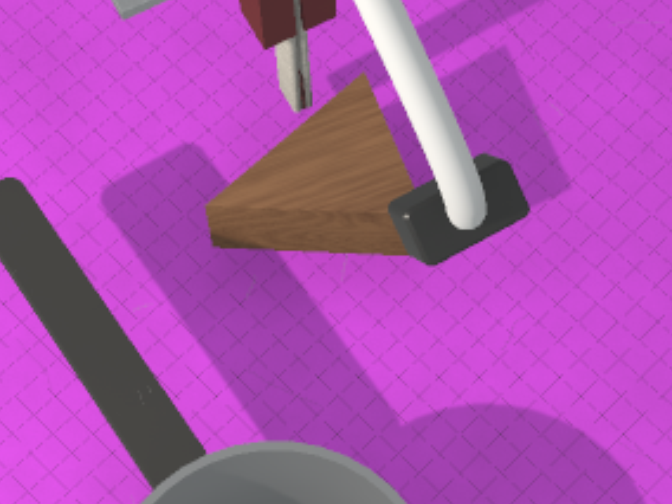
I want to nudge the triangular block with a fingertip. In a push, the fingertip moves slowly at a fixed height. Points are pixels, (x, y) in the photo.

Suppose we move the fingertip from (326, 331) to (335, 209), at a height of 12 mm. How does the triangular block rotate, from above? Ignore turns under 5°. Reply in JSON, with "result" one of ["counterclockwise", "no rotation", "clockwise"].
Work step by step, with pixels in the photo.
In the photo, it goes mostly up.
The center of mass is at (333, 184). Projected to the push's height, it's at (333, 192).
The push's line passes through the center of mass.
Pushing up, through the center of mass, slides it with almost no turn.
Answer: {"result": "no rotation"}
